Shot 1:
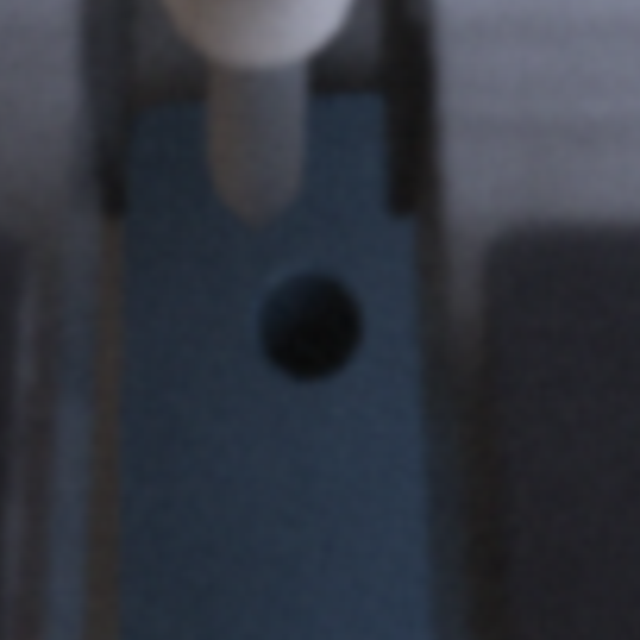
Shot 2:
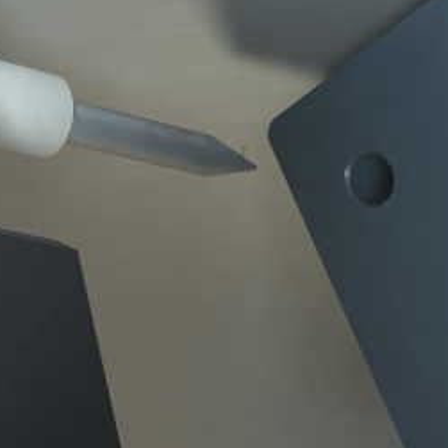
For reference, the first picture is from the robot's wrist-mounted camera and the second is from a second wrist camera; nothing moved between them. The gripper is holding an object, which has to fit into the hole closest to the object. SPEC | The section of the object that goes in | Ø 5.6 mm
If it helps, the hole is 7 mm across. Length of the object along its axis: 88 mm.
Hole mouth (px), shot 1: (307, 322)
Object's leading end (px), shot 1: (257, 224)
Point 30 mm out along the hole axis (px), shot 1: (296, 139)
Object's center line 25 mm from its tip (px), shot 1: (257, 45)
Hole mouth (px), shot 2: (368, 178)
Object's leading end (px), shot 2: (254, 167)
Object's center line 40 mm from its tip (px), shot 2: (2, 104)
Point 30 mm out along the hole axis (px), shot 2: (191, 140)
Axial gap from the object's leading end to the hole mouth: 17 mm
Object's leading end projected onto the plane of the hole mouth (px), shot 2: (353, 188)
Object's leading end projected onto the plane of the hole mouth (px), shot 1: (266, 324)
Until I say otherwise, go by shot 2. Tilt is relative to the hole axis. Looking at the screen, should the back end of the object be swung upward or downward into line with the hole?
downward
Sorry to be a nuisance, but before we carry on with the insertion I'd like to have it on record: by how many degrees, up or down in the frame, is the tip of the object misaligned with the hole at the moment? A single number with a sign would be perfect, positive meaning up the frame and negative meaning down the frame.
-2°
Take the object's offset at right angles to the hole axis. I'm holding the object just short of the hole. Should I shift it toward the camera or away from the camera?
I should shift it toward the camera.
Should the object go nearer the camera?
Yes
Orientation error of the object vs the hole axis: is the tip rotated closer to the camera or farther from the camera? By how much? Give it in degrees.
Farther, 1 deg
